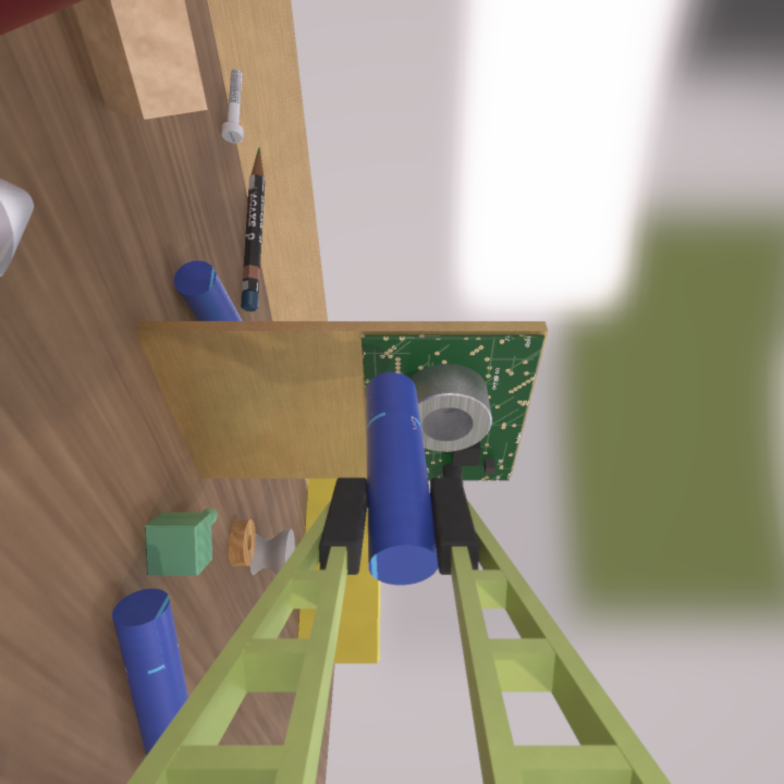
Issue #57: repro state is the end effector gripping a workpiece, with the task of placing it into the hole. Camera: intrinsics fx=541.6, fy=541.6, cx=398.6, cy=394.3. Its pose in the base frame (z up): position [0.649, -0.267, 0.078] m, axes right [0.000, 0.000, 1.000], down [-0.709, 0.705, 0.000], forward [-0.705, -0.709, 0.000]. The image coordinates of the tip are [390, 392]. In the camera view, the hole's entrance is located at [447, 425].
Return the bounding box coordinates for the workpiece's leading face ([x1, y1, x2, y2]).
[365, 372, 415, 411]
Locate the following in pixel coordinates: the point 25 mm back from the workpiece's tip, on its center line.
[395, 456]
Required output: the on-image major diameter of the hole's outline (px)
51
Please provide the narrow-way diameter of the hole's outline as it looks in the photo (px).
33
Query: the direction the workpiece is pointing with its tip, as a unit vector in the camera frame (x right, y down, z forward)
[-0.06, -0.64, 0.77]
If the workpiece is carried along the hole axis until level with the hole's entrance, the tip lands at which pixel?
[390, 385]
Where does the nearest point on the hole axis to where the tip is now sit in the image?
[448, 431]
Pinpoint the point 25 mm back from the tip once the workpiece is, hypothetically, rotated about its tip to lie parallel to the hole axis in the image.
[389, 463]
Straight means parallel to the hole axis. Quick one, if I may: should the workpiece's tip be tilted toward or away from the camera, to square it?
Toward
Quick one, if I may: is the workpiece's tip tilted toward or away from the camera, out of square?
Away
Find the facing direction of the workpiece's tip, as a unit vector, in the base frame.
[-0.09, -0.99, -0.06]
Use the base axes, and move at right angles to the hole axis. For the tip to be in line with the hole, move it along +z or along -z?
+z
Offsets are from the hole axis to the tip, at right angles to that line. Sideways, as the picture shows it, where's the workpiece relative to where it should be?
Too far left
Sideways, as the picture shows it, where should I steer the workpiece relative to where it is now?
Further right
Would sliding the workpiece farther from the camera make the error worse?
No
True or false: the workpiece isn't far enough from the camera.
True
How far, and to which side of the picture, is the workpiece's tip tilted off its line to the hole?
4° to the left
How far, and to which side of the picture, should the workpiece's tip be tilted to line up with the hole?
4° to the right
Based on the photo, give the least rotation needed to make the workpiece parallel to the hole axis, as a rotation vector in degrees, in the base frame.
[-3, 0, 6]
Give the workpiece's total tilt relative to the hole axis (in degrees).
7
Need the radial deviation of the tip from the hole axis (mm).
24.4
